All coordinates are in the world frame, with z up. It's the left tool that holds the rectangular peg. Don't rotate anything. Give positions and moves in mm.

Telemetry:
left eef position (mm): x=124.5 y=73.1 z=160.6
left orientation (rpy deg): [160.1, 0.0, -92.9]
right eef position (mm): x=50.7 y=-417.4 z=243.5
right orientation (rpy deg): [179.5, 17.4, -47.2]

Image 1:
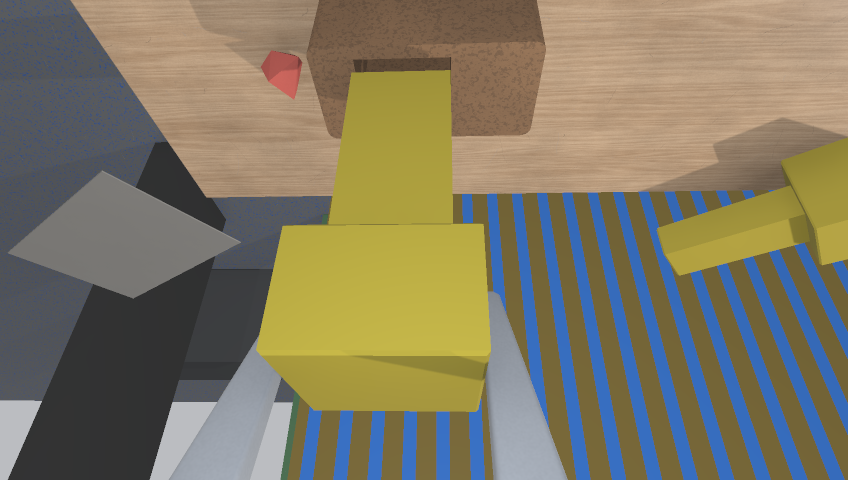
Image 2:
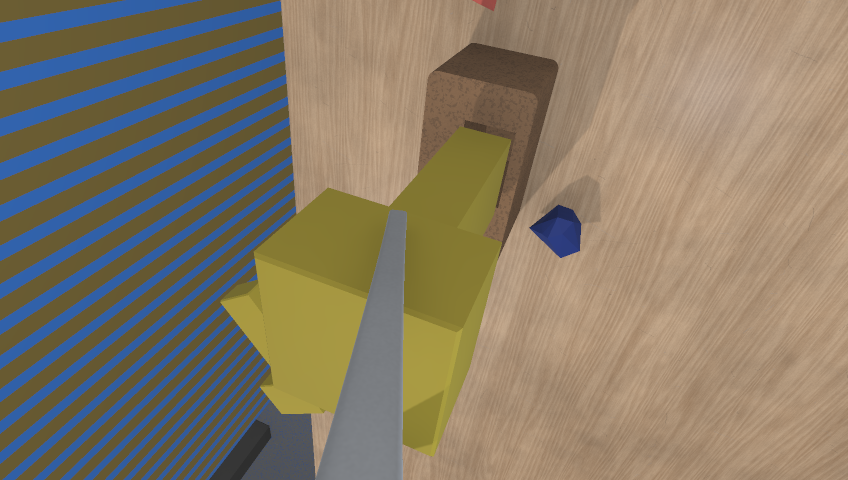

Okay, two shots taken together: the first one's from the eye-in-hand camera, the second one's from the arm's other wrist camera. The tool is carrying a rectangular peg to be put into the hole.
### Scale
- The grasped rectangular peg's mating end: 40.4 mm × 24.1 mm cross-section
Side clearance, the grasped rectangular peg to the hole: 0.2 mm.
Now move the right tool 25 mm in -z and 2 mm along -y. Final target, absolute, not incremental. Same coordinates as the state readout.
x=50.7 y=-419.4 z=218.5

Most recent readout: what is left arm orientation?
[160.1, 0.0, -92.9]
